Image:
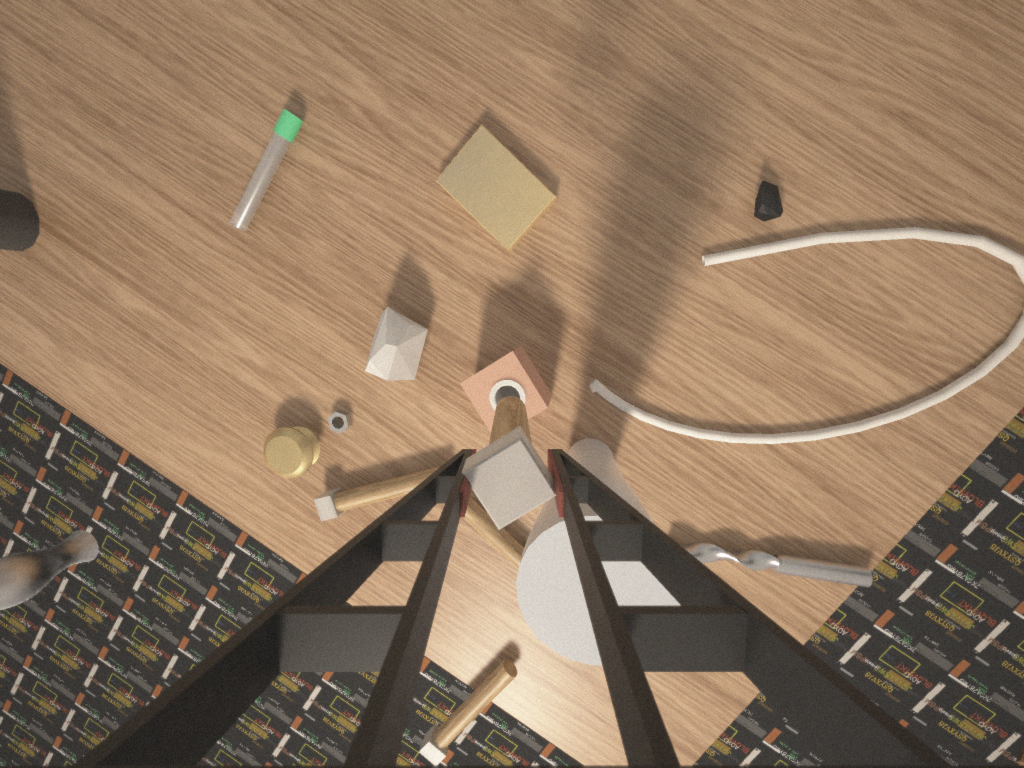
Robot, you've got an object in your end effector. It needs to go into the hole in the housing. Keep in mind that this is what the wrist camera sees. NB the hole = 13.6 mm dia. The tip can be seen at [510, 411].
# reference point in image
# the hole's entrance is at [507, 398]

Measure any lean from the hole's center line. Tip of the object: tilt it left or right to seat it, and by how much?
Right by 8°
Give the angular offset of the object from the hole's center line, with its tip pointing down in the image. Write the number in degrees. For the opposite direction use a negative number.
2
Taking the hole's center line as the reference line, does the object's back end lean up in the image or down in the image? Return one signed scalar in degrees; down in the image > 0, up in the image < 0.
-2
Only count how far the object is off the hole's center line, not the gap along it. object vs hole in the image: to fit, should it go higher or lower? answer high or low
low
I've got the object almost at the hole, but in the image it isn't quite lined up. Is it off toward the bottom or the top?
top
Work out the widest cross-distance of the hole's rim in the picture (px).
25 px
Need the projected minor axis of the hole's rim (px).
24 px
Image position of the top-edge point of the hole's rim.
[507, 385]
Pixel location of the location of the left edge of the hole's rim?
[495, 397]
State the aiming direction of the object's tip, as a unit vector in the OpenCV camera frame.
[0.00, -0.12, 0.99]
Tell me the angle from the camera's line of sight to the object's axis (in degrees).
10°
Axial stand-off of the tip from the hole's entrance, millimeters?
Hard to tell from nearly end-on: roughly 50 to 78 mm. A side view would settle it.
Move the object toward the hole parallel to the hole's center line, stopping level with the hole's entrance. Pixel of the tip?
[528, 385]
